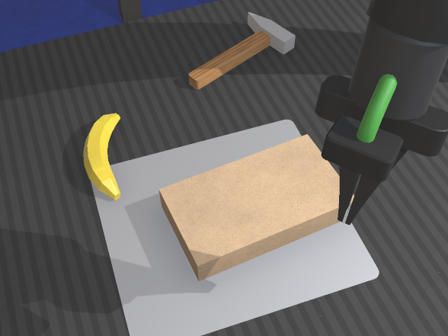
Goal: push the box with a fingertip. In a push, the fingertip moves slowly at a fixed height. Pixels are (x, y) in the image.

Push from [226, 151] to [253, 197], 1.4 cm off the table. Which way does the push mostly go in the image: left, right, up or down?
down

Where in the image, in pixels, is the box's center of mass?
[256, 203]

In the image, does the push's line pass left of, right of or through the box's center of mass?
Through it

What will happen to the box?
It slides along with almost no turn.
